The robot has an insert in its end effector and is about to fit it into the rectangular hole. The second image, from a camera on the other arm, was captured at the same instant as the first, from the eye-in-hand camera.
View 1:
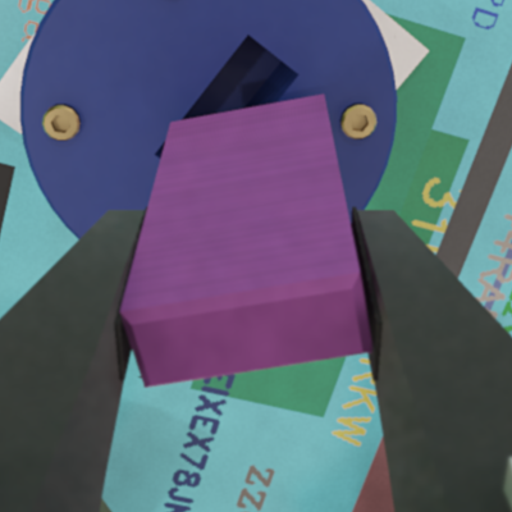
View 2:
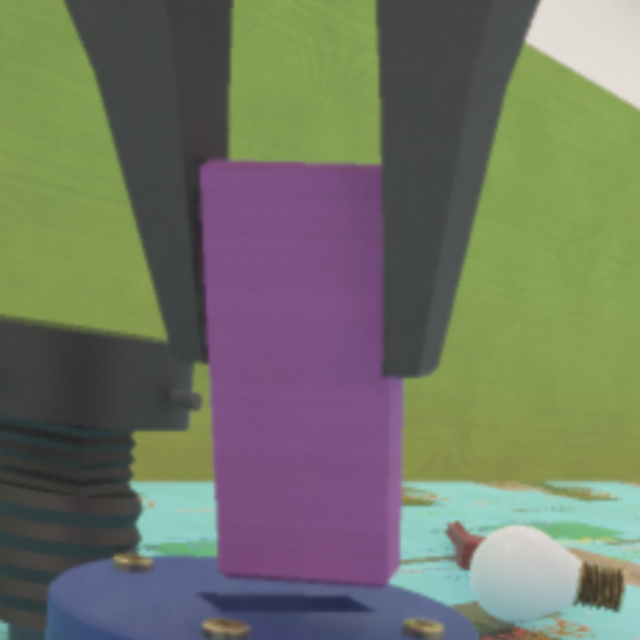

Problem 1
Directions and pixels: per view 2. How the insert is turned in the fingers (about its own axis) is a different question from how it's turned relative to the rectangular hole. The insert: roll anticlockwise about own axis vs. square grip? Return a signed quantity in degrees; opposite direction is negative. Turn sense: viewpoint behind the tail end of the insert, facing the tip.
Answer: 11.0
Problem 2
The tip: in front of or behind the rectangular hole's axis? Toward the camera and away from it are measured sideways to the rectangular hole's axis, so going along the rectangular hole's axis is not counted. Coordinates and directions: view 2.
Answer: In front
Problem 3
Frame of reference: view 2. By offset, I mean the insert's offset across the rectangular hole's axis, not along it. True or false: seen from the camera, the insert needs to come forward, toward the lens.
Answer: False
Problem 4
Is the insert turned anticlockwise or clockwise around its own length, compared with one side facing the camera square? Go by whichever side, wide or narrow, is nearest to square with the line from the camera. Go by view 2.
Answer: Clockwise
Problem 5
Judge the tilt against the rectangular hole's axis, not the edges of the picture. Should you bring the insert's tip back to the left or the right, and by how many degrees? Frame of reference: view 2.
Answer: The left, 7.1°
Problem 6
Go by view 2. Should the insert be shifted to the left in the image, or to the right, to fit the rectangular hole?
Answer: It should be shifted to the left.
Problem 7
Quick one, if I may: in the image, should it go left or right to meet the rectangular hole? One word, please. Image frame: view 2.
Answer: left
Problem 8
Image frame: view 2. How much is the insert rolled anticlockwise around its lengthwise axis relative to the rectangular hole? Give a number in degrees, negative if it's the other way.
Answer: -40.0
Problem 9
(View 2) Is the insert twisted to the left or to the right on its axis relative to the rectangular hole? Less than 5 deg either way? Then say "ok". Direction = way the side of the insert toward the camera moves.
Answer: Left
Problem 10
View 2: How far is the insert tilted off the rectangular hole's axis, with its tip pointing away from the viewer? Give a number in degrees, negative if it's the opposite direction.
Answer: 4.4
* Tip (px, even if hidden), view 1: (252, 134)
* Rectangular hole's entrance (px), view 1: (226, 115)
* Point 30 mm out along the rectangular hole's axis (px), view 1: (233, 163)
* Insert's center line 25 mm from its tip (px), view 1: (251, 197)
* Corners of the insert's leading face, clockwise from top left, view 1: (179, 124), (317, 99), (325, 144), (190, 168)
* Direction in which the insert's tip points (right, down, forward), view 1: [0.00, -0.44, 0.90]
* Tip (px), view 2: (311, 576)
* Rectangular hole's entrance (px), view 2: (288, 603)
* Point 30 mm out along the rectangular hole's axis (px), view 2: (308, 419)
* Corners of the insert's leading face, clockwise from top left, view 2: (228, 578), (245, 564), (392, 574), (381, 589)
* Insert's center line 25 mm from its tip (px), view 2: (309, 419)
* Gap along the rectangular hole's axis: 6 mm
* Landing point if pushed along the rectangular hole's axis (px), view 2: (307, 610)
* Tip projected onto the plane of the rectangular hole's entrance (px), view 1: (250, 126)
